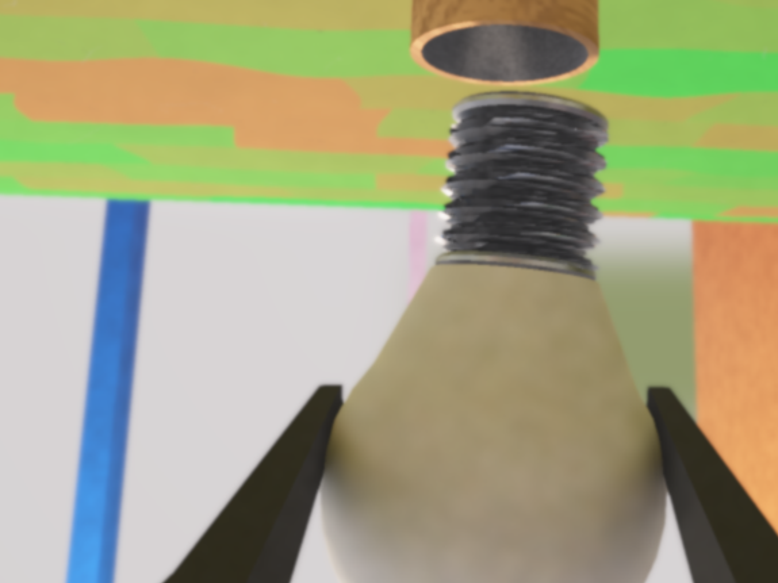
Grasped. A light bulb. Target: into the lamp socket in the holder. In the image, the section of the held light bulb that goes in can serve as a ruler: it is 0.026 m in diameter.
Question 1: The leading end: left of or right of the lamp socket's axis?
right
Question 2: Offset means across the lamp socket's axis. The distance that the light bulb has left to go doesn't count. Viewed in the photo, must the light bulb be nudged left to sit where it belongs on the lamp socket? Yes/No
Yes
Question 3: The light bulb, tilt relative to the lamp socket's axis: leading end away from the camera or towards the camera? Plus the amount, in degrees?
0°
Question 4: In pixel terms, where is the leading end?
[531, 114]
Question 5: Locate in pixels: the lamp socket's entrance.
[504, 56]
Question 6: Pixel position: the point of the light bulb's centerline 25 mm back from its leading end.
[515, 269]
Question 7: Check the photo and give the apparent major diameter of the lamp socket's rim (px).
167
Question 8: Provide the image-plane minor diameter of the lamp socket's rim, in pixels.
58
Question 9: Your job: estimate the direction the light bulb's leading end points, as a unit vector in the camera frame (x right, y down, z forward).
[0.10, -0.98, 0.20]
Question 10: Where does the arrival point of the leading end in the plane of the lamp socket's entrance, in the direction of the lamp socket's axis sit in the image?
[531, 56]
